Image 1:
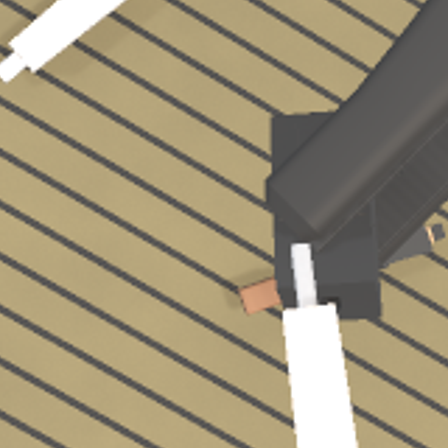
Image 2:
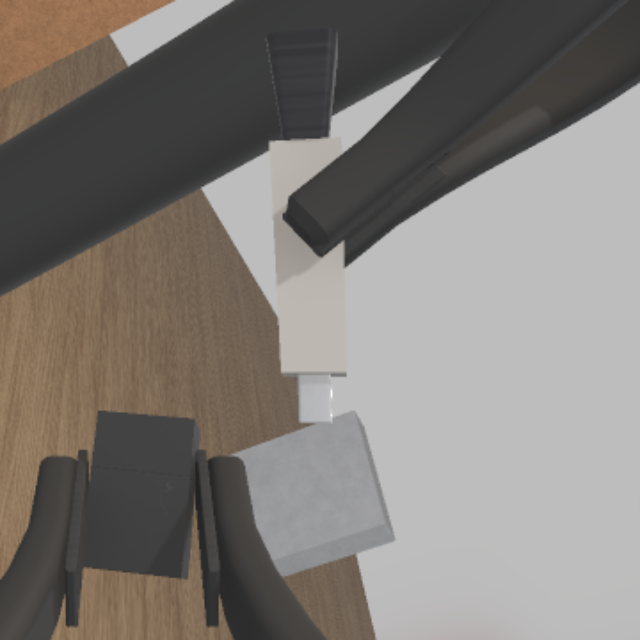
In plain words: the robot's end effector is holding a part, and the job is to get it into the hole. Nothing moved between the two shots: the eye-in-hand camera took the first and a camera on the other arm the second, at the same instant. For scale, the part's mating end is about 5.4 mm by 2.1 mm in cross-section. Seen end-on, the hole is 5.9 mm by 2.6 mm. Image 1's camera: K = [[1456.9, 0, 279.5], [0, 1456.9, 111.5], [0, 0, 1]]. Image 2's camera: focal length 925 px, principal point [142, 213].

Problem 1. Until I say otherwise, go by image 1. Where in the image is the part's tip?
[300, 250]
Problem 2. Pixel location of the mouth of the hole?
[330, 303]
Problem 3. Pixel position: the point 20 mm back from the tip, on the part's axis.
[324, 427]
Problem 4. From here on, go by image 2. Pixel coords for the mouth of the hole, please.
[150, 420]
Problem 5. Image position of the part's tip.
[315, 423]
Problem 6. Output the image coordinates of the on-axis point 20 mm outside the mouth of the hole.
[162, 306]
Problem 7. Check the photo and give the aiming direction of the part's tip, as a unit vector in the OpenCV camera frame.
[-0.02, 0.96, -0.29]
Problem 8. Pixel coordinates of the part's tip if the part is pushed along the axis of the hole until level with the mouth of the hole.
[315, 436]
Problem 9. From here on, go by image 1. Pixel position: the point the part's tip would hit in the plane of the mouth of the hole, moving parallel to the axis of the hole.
[299, 231]
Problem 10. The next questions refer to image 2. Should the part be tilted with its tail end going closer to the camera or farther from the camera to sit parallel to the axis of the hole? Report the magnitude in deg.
Farther, 4.5°
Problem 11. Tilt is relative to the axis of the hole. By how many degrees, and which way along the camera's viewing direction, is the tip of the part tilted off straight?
4.5° away from the camera
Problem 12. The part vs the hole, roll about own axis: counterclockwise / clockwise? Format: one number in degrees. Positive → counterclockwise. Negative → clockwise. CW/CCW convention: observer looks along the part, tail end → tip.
-4.3
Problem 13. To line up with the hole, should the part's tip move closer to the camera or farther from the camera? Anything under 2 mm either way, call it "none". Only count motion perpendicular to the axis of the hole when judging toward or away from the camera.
none
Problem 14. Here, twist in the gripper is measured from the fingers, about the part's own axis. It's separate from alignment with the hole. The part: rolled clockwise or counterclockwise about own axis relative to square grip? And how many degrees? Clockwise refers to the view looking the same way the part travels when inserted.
0.0°
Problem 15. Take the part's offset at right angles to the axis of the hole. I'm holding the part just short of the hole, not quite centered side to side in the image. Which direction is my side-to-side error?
Rightward.
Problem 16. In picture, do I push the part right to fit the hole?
No
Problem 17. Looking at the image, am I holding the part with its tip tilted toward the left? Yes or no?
No
